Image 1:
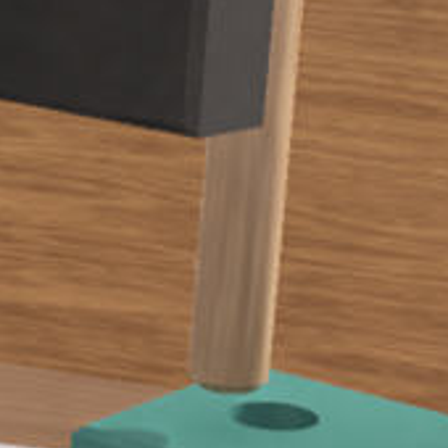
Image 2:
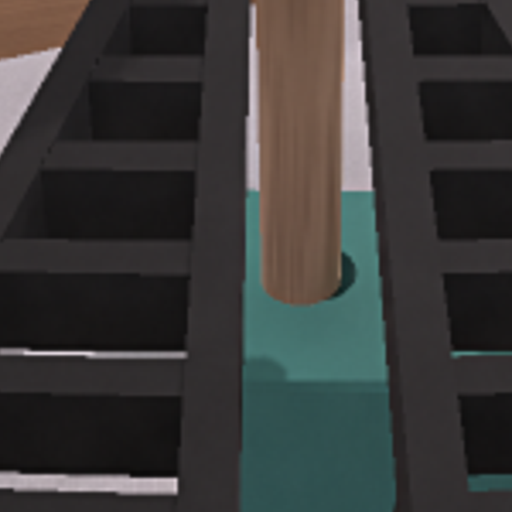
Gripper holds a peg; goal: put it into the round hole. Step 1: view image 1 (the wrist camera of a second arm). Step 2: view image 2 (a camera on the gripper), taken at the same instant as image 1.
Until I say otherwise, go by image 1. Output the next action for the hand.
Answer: Move the peg 5 mm to the right and 6 mm further from the camera. Then guide it straight in.
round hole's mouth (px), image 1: (273, 415)
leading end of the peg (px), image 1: (227, 385)
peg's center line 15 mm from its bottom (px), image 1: (239, 249)
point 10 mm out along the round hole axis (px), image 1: (281, 328)
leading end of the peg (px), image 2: (300, 287)
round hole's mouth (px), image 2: (312, 272)
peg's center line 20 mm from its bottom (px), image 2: (300, 140)
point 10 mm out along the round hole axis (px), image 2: (313, 205)
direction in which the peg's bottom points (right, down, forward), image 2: [0.01, 0.90, 0.44]
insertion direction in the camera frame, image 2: [0.00, 0.89, 0.46]
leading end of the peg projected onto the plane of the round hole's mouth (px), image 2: (300, 319)
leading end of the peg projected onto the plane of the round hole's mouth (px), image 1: (223, 429)
